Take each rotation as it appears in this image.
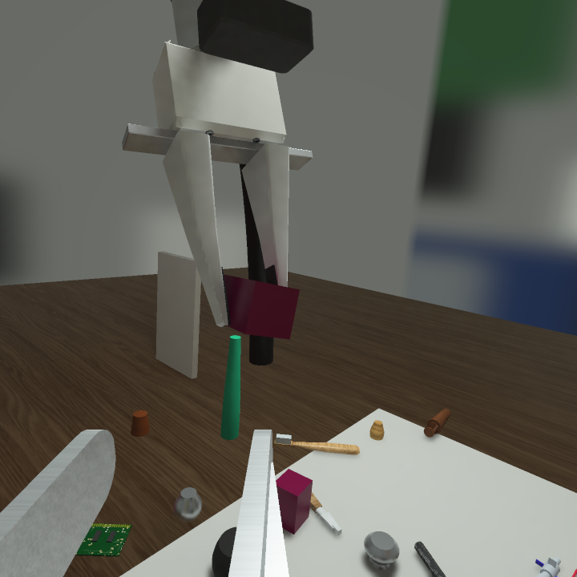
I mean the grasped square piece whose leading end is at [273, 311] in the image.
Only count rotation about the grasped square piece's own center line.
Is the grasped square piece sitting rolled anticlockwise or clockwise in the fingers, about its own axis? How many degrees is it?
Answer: Clockwise, 13°

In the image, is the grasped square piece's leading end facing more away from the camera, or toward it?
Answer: Toward

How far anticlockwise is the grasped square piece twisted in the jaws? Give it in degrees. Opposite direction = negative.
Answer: -13
